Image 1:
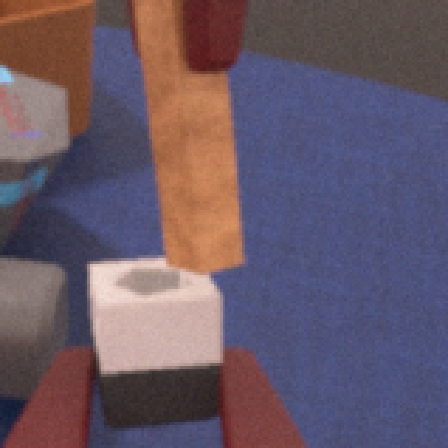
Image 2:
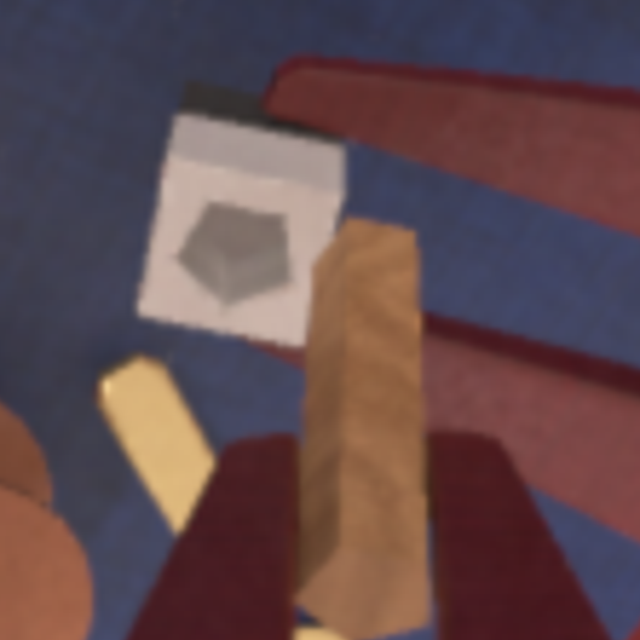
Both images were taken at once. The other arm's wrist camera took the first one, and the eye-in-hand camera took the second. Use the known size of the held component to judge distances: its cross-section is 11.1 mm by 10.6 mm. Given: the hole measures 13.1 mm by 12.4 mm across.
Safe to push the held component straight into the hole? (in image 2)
No. Tilt the held component's rear end 6° to the near side, pivoting on its tip. Shift the held component 14 mm left and 4 mm to the far side. Then guide it straight in.
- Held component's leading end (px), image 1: (206, 259)
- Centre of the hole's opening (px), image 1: (151, 278)
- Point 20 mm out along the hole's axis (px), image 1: (148, 158)
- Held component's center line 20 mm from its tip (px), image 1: (192, 124)
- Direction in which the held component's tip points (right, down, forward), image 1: [0.12, 0.87, 0.48]
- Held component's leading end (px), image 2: (370, 262)
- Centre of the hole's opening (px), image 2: (236, 256)
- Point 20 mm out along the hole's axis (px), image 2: (224, 357)
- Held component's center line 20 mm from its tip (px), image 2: (369, 387)
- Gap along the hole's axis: 7 mm
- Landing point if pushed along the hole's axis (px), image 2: (369, 228)
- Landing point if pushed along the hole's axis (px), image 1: (206, 306)
